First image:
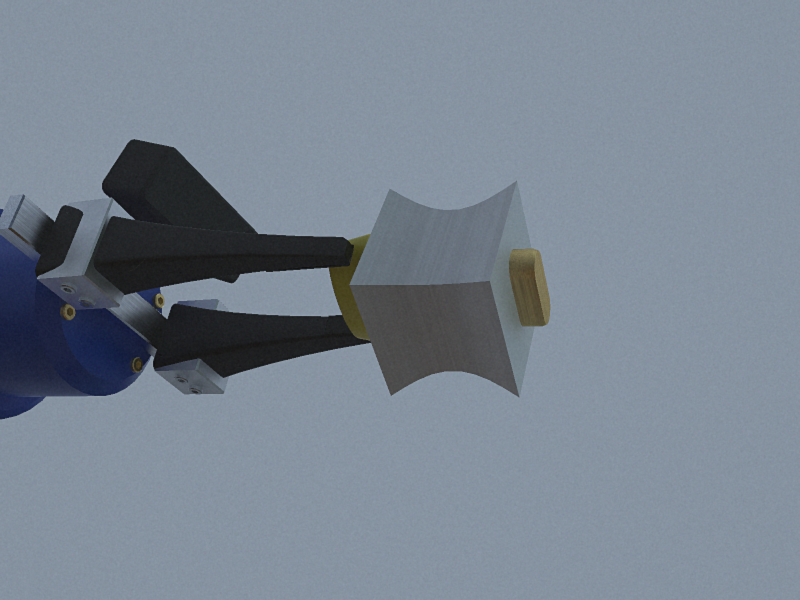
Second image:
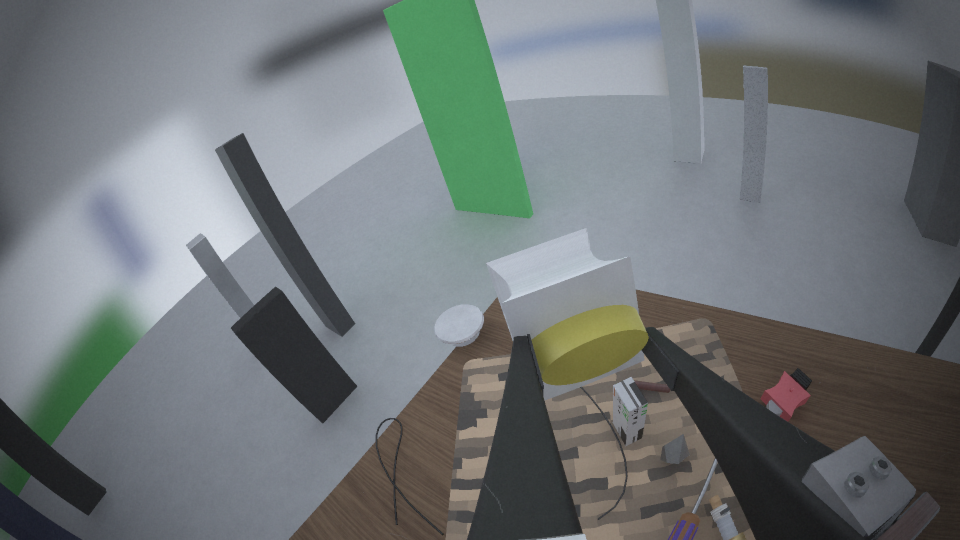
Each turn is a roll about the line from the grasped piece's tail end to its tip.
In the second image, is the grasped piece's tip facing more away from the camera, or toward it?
away
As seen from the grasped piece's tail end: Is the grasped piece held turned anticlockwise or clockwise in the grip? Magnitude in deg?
17° anticlockwise
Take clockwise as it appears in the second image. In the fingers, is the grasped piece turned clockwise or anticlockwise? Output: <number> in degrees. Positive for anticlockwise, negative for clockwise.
17
